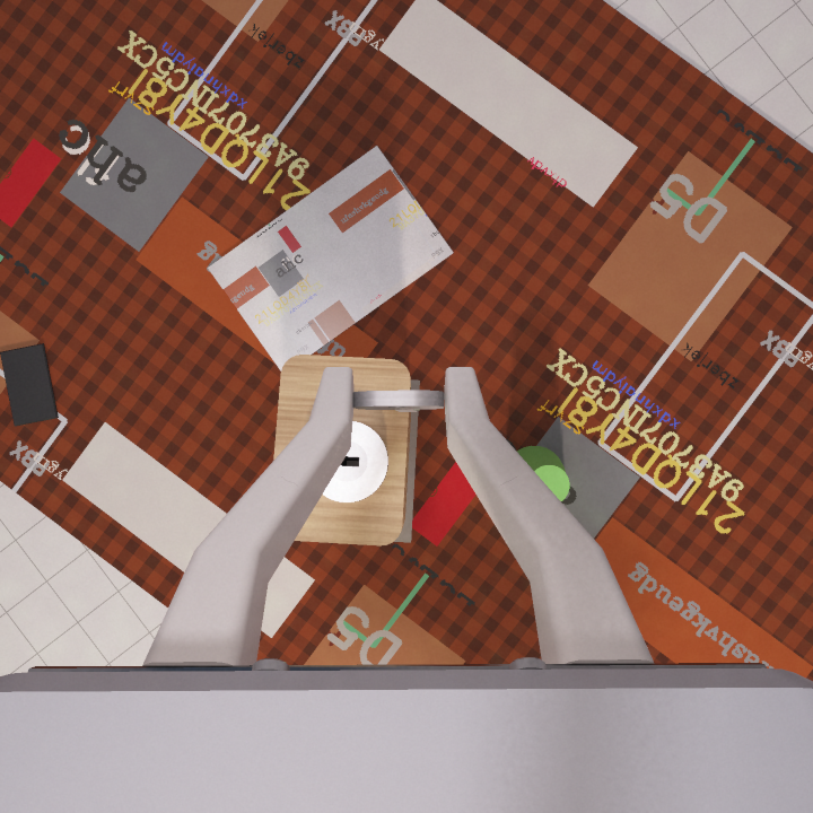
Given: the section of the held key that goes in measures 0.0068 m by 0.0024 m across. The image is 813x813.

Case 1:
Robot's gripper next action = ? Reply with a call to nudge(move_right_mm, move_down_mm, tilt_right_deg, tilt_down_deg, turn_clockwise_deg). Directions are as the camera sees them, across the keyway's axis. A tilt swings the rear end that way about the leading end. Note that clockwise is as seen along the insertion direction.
nudge(-20.3, 15.5, 3, -5, 3)
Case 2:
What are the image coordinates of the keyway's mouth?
(347, 461)
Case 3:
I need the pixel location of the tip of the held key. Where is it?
(411, 408)
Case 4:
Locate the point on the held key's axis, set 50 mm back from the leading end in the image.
(396, 398)
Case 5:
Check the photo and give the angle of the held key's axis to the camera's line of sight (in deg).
5 degrees
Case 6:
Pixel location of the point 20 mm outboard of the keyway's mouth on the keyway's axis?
(339, 458)
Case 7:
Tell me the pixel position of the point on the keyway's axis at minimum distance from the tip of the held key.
(343, 459)
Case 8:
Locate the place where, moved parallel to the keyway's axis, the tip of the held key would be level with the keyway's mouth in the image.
(411, 412)
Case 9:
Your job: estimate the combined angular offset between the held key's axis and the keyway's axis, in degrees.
6 degrees
